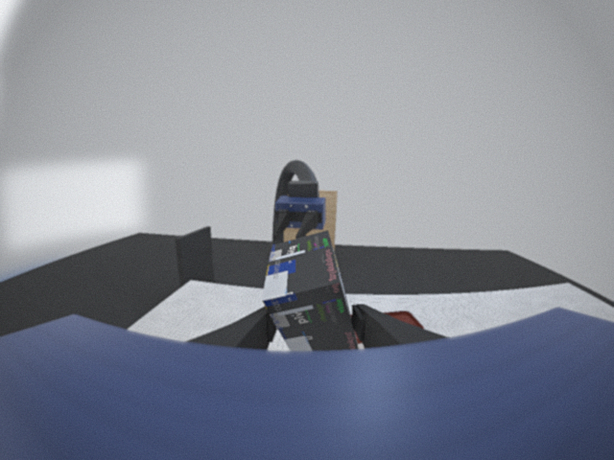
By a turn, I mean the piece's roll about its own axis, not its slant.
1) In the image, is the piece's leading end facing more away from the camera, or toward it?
away
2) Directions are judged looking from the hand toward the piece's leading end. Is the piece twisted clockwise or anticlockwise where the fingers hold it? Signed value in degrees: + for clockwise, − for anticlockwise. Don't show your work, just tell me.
-15
